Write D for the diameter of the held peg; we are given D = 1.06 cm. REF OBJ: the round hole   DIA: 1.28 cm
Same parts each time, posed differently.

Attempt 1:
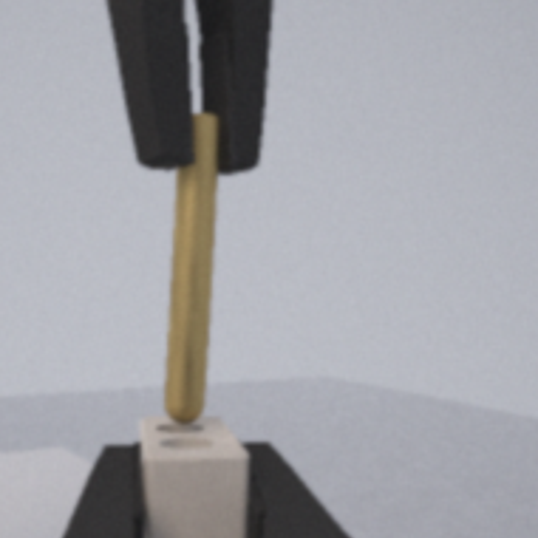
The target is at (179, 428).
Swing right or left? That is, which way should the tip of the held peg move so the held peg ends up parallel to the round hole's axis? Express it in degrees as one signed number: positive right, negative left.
3.9

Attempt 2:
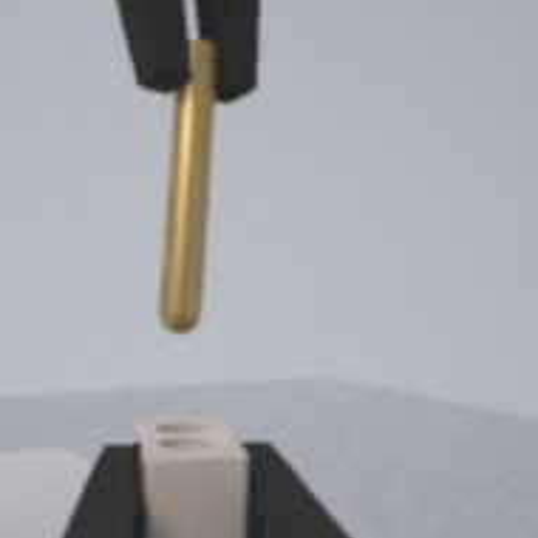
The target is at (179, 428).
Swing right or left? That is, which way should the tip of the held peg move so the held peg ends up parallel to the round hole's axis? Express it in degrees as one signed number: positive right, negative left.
4.9

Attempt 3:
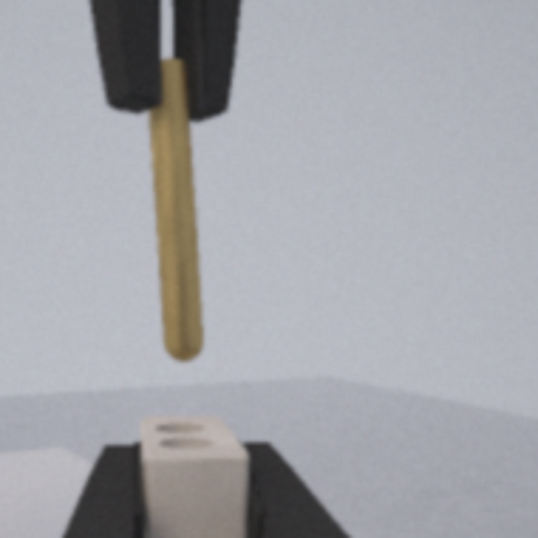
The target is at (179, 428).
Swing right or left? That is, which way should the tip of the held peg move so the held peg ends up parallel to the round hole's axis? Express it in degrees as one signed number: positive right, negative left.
-2.7

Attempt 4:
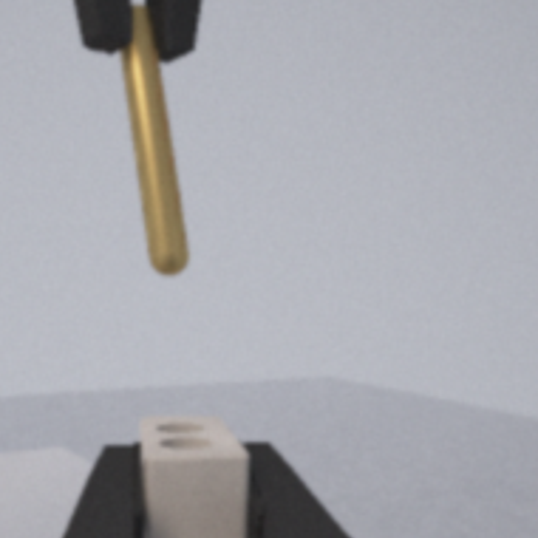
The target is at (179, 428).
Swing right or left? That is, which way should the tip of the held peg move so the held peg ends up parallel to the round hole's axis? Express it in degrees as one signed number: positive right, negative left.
-6.9

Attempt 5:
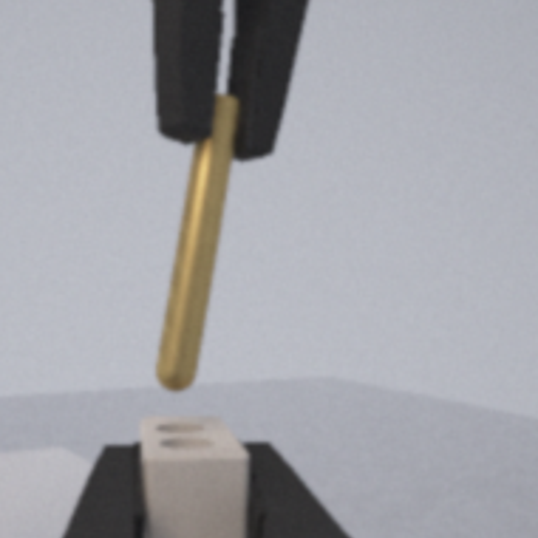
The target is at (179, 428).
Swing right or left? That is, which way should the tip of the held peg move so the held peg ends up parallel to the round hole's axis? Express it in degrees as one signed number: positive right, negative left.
10.4
